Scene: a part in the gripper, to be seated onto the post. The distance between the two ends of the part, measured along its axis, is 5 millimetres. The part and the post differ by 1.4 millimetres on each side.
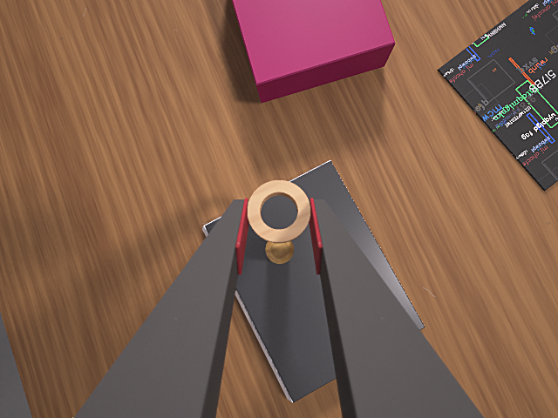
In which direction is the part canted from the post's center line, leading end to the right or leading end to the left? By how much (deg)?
Right, 1.1 degrees
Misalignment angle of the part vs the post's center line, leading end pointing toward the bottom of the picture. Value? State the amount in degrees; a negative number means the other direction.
3.2
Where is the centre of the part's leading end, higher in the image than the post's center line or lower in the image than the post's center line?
Higher
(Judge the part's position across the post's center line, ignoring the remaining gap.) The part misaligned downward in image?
No
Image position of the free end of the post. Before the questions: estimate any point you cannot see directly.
(279, 249)
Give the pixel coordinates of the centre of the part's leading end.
(279, 213)
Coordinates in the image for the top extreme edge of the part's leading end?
(279, 184)
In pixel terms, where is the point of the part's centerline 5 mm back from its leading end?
(278, 210)
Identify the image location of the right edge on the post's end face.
(289, 249)
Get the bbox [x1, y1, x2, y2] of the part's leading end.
[248, 184, 309, 243]
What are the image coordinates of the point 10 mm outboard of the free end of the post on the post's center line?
(280, 249)
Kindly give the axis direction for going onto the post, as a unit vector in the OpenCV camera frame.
[-0.01, 0.13, 0.99]
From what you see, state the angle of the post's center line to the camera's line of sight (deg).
1.1 degrees
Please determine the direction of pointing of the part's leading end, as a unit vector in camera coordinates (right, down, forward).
[0.01, 0.19, 0.98]
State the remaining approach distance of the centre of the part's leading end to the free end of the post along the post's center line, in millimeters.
Unclear when looking along the axis: about 0 to 10 mm. A side view would settle it.
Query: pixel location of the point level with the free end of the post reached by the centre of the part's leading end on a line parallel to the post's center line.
(278, 214)
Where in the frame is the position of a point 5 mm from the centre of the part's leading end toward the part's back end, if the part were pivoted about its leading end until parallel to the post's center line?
(279, 211)
